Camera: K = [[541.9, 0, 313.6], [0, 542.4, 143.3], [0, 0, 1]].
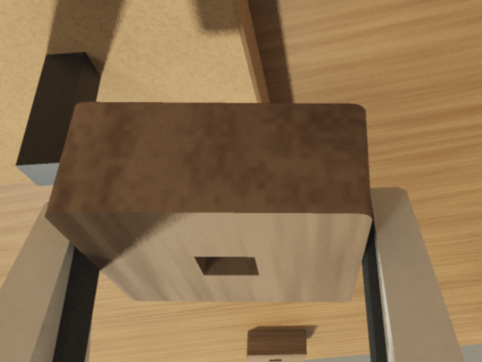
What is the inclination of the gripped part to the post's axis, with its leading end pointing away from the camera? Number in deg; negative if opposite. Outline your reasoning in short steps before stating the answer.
If it were straight, the gripped part would be seen about 62° from end-on
It's seen about 62° from end-on
Its rear end leans 62 - 62 = 0°
Answer: 0

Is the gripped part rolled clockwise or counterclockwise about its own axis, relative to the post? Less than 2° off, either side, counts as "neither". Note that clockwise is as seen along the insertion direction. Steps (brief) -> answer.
Across its leading end, its midline runs from (116, 170) to (356, 171)
Matched to the post, that would run from (118, 174) to (356, 168)
So it's rolled about 4° clockwise
Answer: clockwise

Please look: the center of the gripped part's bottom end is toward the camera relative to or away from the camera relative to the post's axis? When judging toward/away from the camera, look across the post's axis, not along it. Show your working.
Leading end at (236, 171), post at (48, 174)
Gap along the axis ≈ 3.0 mm
Pushed straight on, it lands at (236, 154)
Its miss has a component of 41.7 px toward the camera
Scale that way ≈ 2.9 px/mm
Offset = 41.7 / 2.9 = 14.4 mm
Answer: toward

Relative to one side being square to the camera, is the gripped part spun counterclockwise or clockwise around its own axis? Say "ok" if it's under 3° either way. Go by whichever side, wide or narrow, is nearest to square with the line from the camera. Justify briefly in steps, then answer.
Across its leading end, its midline runs from (116, 170) to (356, 171)
Square to the camera, that would run from (111, 161) to (353, 180)
So it's rolled about 9° counterclockwise
Answer: counterclockwise

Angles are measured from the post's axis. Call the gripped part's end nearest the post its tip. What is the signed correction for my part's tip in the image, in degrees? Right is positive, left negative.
-2°

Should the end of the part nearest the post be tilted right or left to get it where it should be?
left

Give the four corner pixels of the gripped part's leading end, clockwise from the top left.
(70, 100), (367, 102), (348, 219), (146, 218)

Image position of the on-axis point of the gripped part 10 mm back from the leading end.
(231, 230)

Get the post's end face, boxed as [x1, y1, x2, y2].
[15, 162, 79, 186]

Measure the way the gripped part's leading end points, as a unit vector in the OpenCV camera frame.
[0.00, -0.86, 0.52]

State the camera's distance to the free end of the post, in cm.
10.1 cm

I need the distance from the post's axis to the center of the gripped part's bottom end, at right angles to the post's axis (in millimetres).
32.1
